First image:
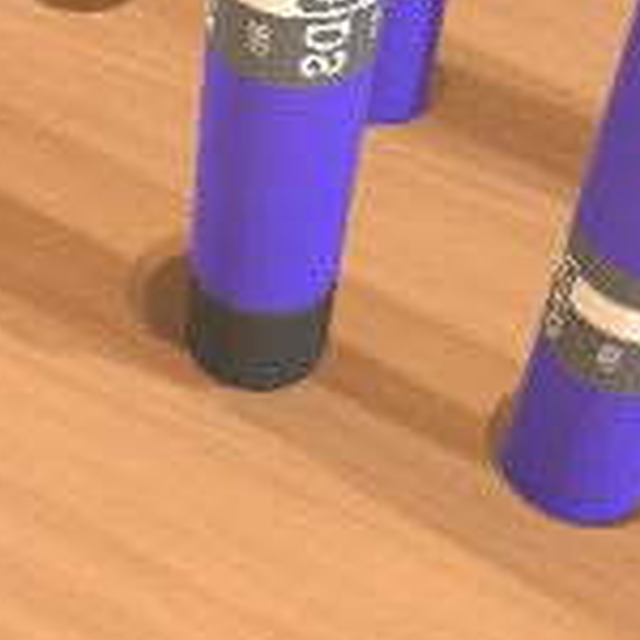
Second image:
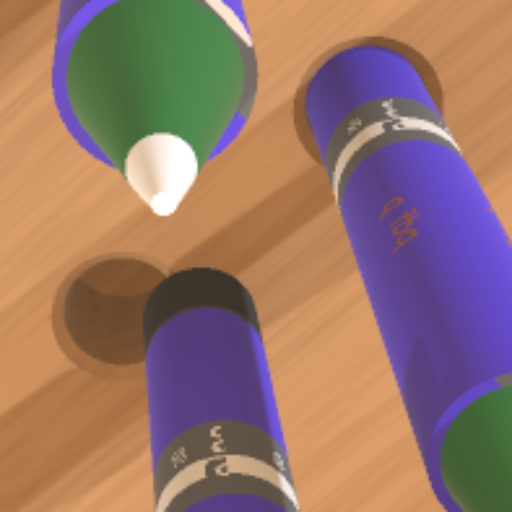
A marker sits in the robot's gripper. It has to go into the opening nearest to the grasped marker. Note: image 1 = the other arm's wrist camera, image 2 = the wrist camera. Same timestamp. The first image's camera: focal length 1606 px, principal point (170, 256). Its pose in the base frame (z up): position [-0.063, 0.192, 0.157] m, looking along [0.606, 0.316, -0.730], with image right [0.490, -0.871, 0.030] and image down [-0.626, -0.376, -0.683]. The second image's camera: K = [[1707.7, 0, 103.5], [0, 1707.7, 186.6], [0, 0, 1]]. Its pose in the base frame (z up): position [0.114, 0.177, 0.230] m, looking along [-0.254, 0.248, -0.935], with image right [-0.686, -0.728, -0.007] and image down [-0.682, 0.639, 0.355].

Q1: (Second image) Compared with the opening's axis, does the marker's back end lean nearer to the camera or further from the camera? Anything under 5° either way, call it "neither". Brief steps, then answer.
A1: Leading end at (199, 316)
30 mm back along its center line: (215, 428)
If it were straight, that would be at (211, 429)
The difference has a component of 0.8 px nearer to the camera
At about 7.79 px/mm, that's 0.8 / 7.79 = 0.1 mm
Its back end leans asin(0.1 / 30) = 0° that way
Answer: neither

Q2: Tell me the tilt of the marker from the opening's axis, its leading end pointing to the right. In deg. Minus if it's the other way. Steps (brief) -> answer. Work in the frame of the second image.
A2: Leading end at (199, 316)
30 mm back along its center line: (215, 428)
If it were straight, that would be at (211, 429)
The difference has a component of 3.7 px to the right
At about 8.83 px/mm, that's 3.7 / 8.83 = 0.4 mm
Its back end leans asin(0.4 / 30) = 1° that way, so its leading end points to the left
Answer: -1

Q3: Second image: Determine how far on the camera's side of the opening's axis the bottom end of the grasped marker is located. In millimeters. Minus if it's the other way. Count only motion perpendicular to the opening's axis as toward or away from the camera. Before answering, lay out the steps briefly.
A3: The second image: leading end at (199, 316), opening at (122, 317)
The first image: leading end at (254, 341), opening at (212, 290)
Let g be the gap along the axis, d the offset away from the second image's camera, and s the offset to the right in the second image
s ≈ 10.0 mm
In the second image it looks 0.0 mm out along the axis: 0.43 g + 0.9 d - 0.05 s = 0.0
In the first image it looks -5.0 mm out along the axis: 0.67 g - 0.32 d - 0.67 s = -5.0
Solving: g = 2.3 mm, d = -0.5 mm
Answer: 0.5
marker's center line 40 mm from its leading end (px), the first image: (290, 46)
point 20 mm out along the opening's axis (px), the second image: (123, 388)
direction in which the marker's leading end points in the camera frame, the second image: [-0.01, -0.35, 0.94]
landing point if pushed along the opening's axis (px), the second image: (198, 309)
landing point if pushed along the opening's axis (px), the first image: (253, 356)

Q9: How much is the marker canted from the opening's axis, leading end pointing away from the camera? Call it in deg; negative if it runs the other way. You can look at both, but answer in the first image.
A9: 1
